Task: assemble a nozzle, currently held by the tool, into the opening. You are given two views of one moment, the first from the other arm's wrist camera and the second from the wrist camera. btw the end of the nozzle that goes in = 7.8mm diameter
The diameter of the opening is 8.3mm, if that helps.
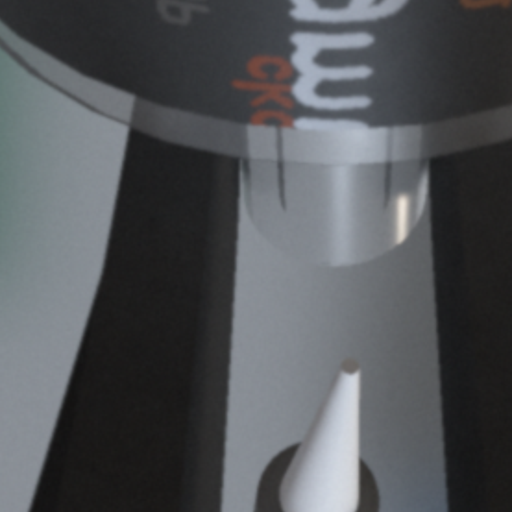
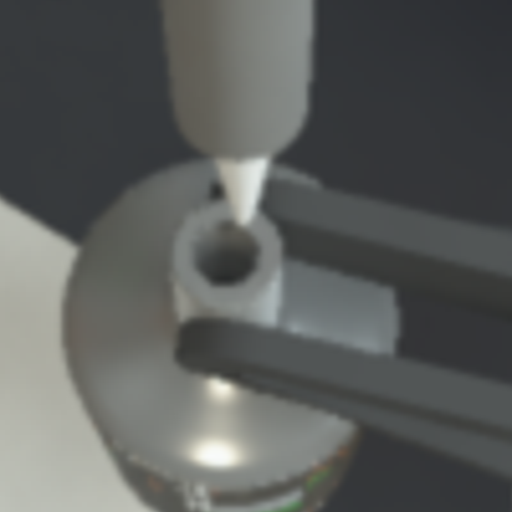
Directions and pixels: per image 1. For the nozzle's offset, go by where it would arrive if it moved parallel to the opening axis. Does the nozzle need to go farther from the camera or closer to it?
Farther from the camera, by 2 mm.
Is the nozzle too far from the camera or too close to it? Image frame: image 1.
Too close to the camera, by 2 mm.
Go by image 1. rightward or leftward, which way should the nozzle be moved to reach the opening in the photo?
leftward
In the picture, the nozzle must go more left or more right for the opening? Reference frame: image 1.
More left
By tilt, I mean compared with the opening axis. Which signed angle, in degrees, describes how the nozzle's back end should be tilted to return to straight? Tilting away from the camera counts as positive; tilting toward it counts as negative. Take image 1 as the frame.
-2°
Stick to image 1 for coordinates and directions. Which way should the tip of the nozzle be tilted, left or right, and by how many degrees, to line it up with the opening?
Left, 6 degrees
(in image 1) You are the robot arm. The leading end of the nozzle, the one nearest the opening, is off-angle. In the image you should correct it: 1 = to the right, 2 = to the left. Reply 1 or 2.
2
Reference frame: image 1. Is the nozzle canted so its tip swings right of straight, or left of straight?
Right
